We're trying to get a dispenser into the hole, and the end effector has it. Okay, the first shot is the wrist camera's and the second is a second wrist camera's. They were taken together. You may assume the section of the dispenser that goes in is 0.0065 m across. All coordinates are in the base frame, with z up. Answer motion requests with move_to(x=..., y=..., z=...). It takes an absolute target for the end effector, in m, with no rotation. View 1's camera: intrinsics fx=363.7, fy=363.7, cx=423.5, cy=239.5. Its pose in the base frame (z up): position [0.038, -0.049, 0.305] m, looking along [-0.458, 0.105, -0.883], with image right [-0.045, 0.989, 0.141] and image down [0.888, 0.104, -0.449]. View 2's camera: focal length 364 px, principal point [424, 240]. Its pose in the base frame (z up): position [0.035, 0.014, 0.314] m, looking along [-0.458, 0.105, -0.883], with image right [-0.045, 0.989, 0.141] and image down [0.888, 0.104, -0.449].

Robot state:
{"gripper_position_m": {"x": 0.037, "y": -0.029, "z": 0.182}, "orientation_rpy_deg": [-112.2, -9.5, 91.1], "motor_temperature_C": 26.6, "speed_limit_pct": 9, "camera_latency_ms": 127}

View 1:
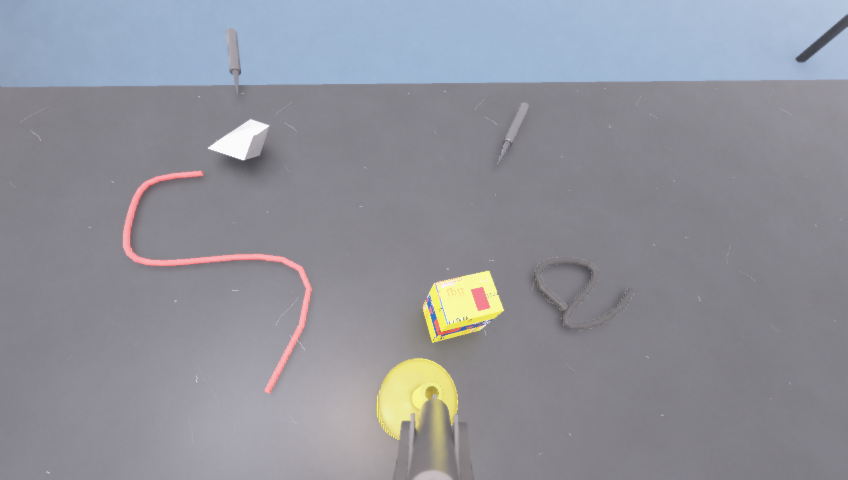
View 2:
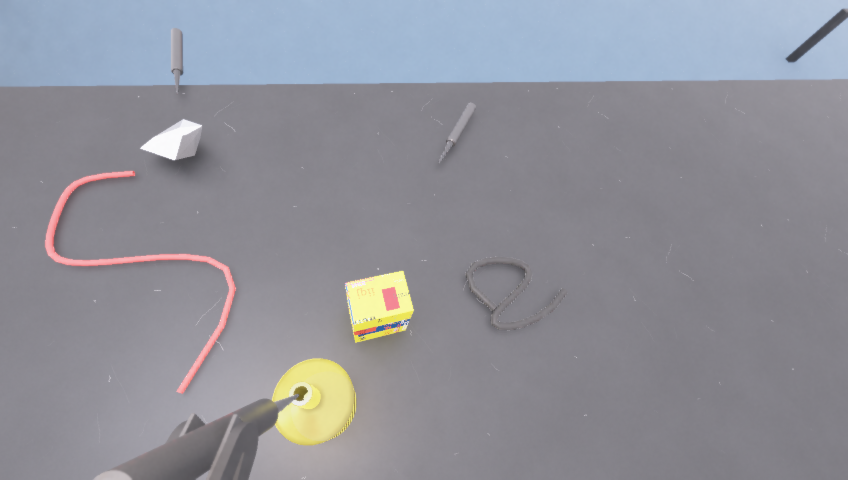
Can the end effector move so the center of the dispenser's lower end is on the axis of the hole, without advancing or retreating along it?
move_to(x=0.036, y=-0.029, z=0.182)

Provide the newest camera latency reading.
127 ms

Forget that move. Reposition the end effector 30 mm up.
move_to(x=0.037, y=-0.029, z=0.212)
